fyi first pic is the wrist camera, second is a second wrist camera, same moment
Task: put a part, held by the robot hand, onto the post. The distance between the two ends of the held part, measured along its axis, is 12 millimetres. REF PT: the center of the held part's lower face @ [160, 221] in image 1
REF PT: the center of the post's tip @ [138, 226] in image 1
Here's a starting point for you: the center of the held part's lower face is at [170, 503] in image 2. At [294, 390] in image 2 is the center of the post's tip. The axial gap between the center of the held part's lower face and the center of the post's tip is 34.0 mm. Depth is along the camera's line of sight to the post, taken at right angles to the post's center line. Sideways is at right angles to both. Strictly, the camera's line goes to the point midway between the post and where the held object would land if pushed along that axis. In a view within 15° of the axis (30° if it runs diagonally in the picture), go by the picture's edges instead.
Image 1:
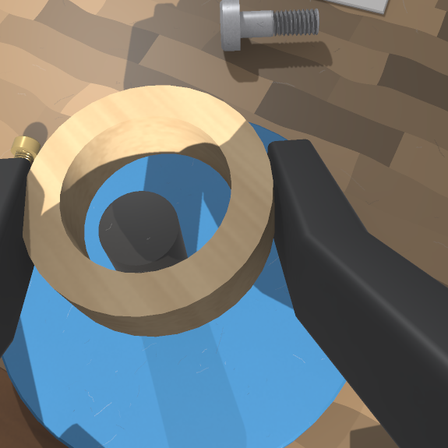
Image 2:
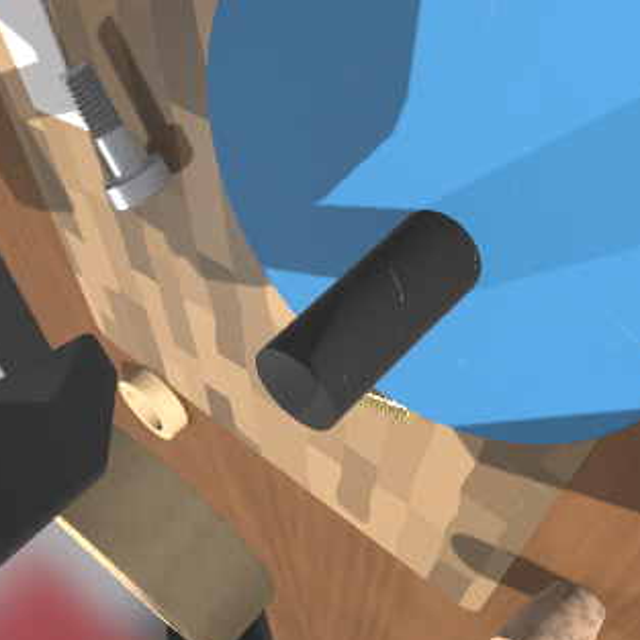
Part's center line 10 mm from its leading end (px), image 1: [147, 195]
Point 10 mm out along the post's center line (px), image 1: [131, 208]
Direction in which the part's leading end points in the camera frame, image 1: [0.12, 0.48, 0.87]
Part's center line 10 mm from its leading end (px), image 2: [122, 555]
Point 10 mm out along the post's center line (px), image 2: [256, 426]
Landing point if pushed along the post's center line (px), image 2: [326, 356]
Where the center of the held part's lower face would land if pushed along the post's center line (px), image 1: [180, 283]
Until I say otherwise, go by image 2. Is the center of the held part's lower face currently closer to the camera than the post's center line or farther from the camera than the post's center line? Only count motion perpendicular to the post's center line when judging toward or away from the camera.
Closer
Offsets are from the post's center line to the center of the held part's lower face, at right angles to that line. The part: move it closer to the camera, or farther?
Farther
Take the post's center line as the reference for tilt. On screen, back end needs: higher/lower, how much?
Higher, 3°
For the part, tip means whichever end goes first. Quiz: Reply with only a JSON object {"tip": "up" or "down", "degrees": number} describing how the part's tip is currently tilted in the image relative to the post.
{"tip": "up", "degrees": 3}
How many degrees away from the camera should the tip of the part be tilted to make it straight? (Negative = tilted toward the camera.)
2°
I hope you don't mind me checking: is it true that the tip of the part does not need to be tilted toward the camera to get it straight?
Yes
